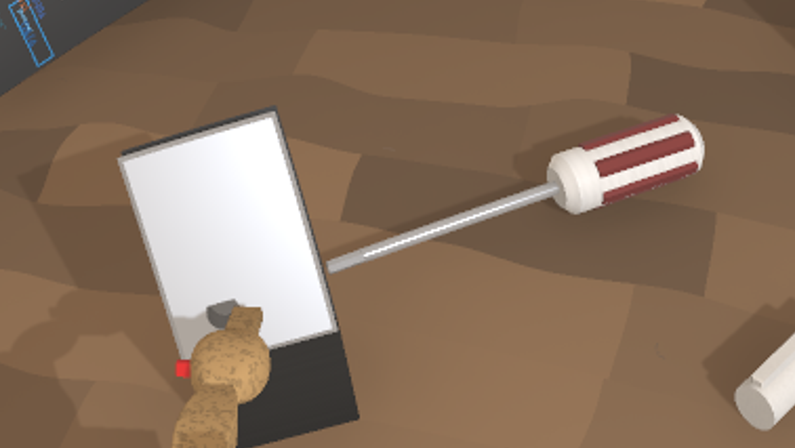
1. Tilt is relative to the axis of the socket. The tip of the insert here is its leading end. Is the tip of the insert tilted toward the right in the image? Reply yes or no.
yes

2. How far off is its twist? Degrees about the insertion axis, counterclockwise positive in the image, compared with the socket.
-17.4

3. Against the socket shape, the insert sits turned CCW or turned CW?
CW

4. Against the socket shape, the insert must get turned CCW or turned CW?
CCW

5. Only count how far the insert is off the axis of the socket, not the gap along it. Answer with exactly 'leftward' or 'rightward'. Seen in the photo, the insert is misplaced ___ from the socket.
rightward

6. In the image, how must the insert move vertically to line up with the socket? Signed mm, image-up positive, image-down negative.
-2 mm

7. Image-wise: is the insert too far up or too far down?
Too far up

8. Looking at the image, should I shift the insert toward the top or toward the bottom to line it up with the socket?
Shift it toward the bottom of the image.

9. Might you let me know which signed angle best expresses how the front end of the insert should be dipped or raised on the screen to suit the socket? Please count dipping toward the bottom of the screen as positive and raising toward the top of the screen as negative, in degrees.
+8.9°

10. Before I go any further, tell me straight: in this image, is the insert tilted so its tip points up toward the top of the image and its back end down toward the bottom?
Yes
